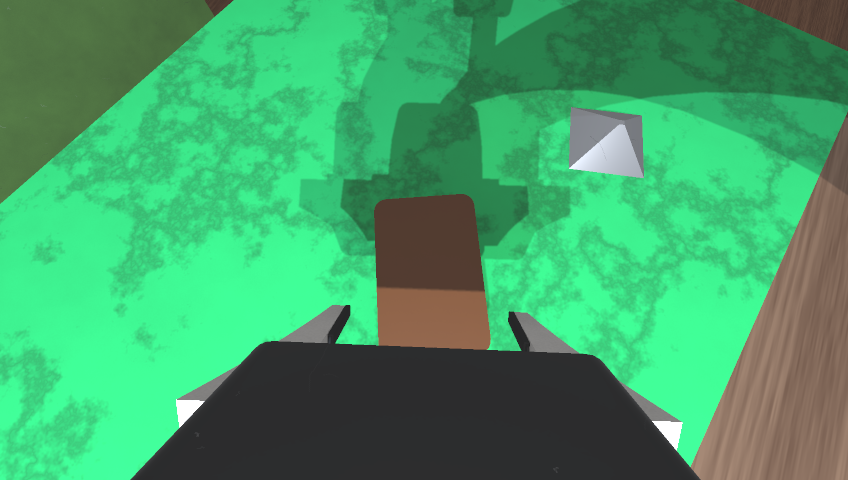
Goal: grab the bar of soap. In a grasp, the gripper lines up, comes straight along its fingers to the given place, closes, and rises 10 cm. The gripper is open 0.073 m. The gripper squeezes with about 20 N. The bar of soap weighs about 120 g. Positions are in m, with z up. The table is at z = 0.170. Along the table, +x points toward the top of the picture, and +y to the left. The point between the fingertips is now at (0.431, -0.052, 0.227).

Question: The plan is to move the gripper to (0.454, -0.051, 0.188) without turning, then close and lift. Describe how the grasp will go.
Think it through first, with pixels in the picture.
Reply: Open fingertips: (364, 278) and (489, 283)
Their height above the table: 0.018 m
Way in: clear.
The fingers overlap it by 0.013 m from their tips.
Width at the pads: 0.060 m
Once gripped, the pads press on it about 5° from head-on.
Weight: about 120 g
Center of mass: (429, 276)
The pads can hold that.
Answer: It's held firmly, and lifts cleanly.

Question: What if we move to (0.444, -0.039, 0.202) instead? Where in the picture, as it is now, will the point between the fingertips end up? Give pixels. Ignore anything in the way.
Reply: (405, 294)

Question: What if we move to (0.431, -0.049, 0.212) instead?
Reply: (422, 316)
